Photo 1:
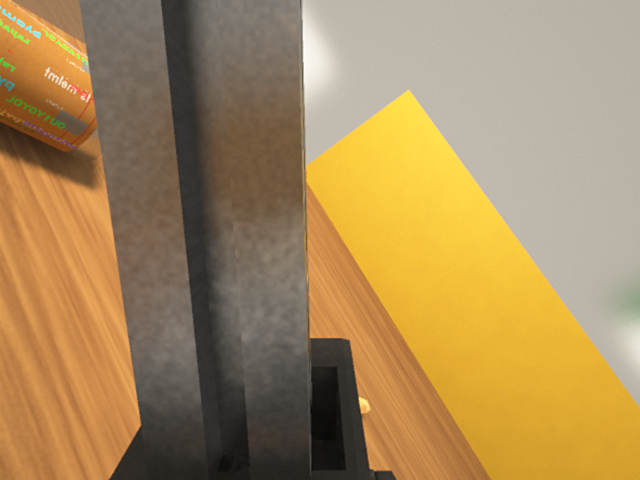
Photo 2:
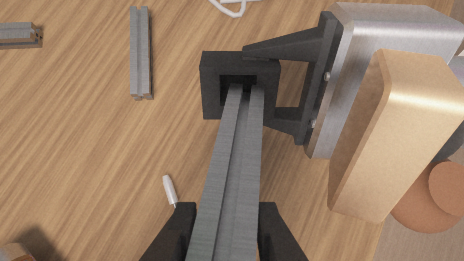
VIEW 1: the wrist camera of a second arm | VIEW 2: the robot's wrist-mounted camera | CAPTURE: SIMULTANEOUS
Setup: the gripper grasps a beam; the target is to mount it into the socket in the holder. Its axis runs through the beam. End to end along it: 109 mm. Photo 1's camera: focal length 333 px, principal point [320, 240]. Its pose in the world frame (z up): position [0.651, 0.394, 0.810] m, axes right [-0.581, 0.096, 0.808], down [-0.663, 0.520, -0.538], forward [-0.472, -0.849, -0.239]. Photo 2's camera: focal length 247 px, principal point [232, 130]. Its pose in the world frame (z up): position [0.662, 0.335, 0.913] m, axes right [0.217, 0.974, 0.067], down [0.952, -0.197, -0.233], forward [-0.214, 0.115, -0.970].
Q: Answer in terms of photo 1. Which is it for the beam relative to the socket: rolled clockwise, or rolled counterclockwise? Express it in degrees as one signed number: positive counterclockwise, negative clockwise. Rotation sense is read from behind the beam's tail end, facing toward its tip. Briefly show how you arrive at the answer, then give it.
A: Across its tip, its midline runs from [181, 432] to [311, 429]
Matched to the socket, that would run from [182, 432] to [311, 429]
So it's rolled about 1° counterclockwise
Final answer: 1
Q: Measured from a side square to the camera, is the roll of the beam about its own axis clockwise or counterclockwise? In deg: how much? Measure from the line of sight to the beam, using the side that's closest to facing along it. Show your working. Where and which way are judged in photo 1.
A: Across its tip, its midline runs from [181, 432] to [311, 429]
Square to the camera, that would run from [177, 445] to [309, 417]
So it's rolled about 14° clockwise
Final answer: 14° clockwise
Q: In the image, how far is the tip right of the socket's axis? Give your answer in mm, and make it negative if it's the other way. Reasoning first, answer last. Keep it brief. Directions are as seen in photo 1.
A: Tip at [246, 430], socket at [278, 409]
Gap along the axis ≈ 1.5 mm
Pushed straight in, it lands at [247, 438]
Its miss has a component of 33.1 px left
Scale that way ≈ 6.24 px/mm
Offset = 33.1 / 6.24 = 5.3 mm
Final answer: -5.3
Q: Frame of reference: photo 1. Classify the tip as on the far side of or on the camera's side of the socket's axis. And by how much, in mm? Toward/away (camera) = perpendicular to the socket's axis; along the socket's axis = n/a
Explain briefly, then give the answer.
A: Photo 1: tip at [246, 430], socket at [278, 409]
Photo 2: tip at [246, 98], socket at [237, 91]
Let g be the gap along the axis, d the offset away from photo 1's camera, and s the offset to the right in photo 1
s ≈ -5.3 mm
In photo 1 it looks -2.4 mm out along the axis: 0.7 g + 0.71 d + 0.04 s = -2.4
In photo 2 it looks 5.3 mm across the axis (right is positive): -0.99 d - 0.15 s = 5.3
Solving: g = 1.5 mm, d = -4.6 mm
Final answer: 4.6 mm to the camera's side
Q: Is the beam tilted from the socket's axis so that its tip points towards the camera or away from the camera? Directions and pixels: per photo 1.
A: Towards
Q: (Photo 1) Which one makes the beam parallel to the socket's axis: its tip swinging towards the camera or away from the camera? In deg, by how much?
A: 7° away
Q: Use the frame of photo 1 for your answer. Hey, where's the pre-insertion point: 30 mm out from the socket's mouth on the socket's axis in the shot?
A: [269, 246]
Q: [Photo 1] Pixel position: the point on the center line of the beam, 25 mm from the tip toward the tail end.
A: [235, 276]
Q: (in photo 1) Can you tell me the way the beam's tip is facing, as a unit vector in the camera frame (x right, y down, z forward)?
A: [0.02, 0.98, 0.21]
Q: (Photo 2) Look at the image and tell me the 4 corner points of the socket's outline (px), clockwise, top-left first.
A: [219, 74], [257, 75], [254, 106], [220, 105]
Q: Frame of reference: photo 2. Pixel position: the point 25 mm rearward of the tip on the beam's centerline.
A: [242, 124]
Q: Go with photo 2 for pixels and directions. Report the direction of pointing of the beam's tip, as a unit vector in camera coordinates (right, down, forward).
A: [0.13, -0.65, 0.75]
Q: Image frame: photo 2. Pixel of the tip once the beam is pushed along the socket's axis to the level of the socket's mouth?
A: [246, 97]
